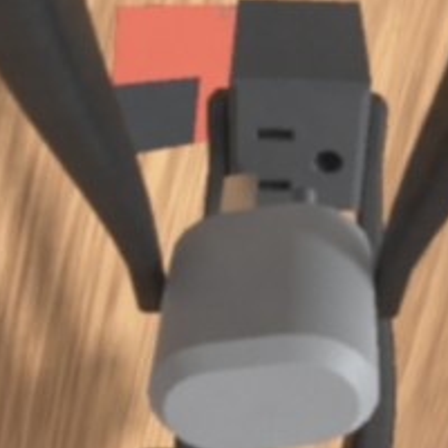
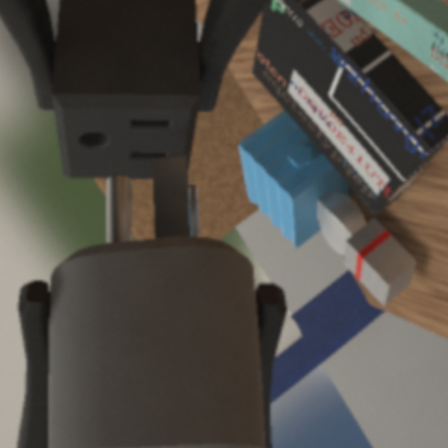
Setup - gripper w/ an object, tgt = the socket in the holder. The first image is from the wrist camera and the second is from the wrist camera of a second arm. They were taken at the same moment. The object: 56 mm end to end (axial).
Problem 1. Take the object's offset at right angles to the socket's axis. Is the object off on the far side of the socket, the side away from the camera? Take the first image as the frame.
Yes

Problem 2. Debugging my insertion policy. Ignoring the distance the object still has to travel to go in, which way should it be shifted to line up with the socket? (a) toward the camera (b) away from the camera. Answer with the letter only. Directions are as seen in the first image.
a

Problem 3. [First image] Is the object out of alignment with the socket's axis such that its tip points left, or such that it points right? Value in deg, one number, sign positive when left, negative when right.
-1

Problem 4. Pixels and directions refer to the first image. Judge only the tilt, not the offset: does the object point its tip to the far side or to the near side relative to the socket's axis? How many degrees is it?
Far side, 1 degree

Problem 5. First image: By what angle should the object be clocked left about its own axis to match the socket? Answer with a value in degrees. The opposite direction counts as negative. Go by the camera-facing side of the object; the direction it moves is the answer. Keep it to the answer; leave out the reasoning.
-13

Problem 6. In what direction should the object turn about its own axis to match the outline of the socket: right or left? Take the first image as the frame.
Right
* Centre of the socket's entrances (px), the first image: x=298, y=161
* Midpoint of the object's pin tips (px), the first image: x=274, y=198
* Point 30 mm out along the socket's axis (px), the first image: x=299, y=256
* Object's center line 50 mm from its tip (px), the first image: x=262, y=383
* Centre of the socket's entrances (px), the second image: x=124, y=140
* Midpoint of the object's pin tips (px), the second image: x=148, y=175
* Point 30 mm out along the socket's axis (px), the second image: x=122, y=282
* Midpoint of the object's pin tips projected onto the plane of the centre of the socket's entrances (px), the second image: x=148, y=134
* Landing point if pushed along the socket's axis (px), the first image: x=274, y=172
